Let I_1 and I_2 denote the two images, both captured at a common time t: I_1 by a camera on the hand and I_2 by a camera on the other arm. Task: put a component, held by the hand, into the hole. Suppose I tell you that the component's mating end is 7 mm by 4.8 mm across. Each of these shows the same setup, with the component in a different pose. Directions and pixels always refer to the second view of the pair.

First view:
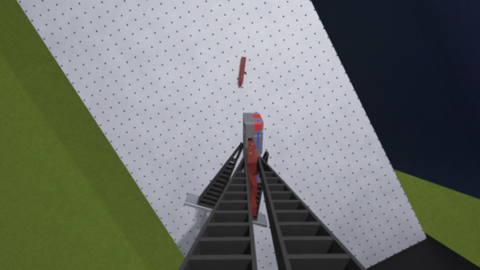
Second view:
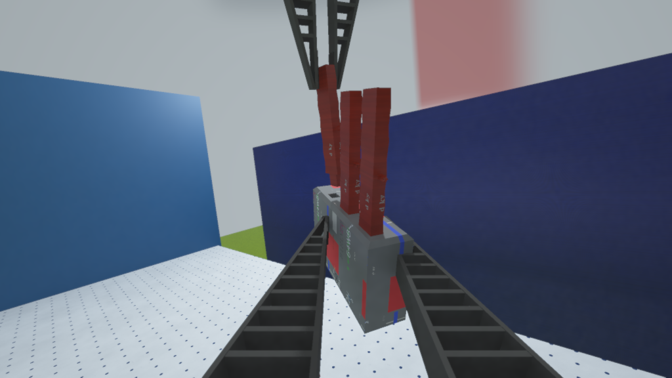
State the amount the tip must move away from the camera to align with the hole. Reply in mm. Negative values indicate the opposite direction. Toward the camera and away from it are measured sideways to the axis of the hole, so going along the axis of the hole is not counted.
-1
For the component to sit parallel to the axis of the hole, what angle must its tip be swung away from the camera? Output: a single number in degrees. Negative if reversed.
+4
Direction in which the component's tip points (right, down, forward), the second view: [0.11, 0.96, 0.26]

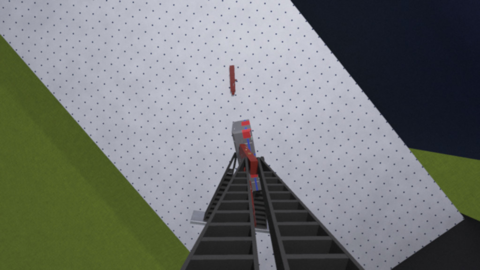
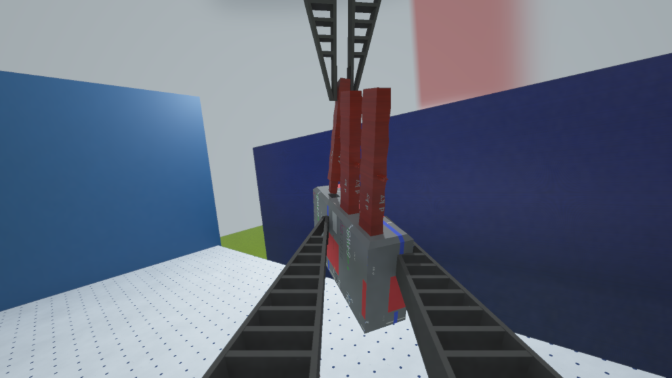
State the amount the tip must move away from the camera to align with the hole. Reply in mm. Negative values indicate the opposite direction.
-3
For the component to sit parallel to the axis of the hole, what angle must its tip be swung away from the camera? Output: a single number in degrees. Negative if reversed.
+10
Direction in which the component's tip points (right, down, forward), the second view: [-0.10, 0.98, 0.15]

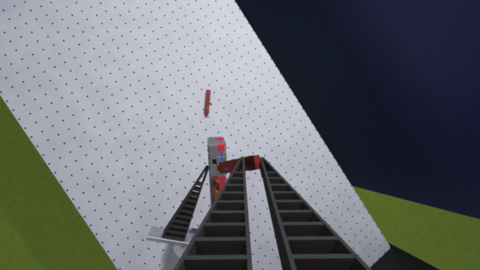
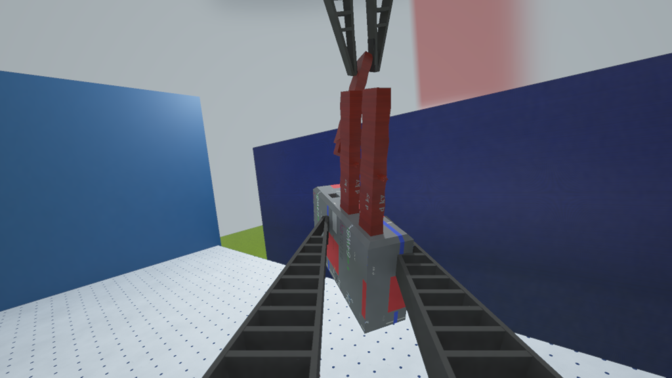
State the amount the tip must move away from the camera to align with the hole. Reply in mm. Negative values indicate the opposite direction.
-3
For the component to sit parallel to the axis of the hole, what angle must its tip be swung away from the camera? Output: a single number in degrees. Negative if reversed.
+29
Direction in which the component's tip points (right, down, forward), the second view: [-0.26, 0.95, -0.18]
